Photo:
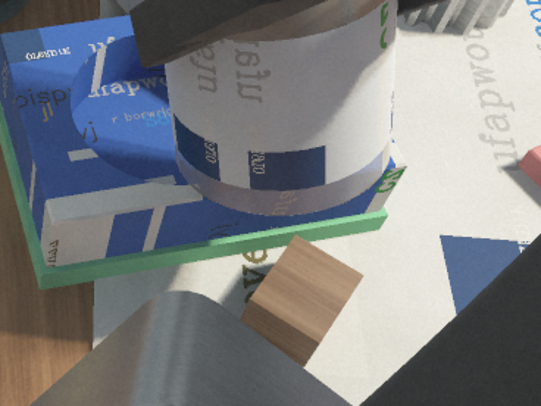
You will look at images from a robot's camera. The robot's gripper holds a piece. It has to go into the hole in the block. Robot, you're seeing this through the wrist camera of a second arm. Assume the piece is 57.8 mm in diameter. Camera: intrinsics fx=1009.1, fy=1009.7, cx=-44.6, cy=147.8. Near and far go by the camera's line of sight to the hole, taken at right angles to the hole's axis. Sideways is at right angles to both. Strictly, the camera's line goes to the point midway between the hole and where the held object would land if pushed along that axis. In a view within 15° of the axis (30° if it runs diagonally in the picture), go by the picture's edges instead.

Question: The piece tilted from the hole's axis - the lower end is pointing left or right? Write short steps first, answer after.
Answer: Lower end at (280, 151)
30 mm back along its center line: (276, 64)
If it were straight, that would be at (309, 83)
The difference has a component of 36.6 px left
At about 3.96 px/mm, that's 36.6 / 3.96 = 9.2 mm
Its upper end leans asin(9.2 / 30) = 18° that way, so its lower end points right
So: right
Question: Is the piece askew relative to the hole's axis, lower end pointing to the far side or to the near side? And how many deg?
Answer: 10 deg to the near side
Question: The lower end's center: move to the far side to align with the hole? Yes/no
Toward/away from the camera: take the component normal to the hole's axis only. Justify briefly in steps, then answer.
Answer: Lower end at (280, 151), hole at (167, 104)
Gap along the axis ≈ 14.6 mm
Pushed straight in, it lands at (267, 180)
Its miss has a component of 41.8 px to the near side
Scale that way ≈ 2.58 px/mm
Offset = 41.8 / 2.58 = 16.2 mm
So: yes
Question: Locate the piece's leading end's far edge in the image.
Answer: (300, 95)
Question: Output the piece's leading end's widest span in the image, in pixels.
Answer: 199
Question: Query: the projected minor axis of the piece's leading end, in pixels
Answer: 120
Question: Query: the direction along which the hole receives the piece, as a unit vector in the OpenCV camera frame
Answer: [0.01, 0.59, 0.81]
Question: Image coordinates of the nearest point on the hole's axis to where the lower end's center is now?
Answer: (175, 74)
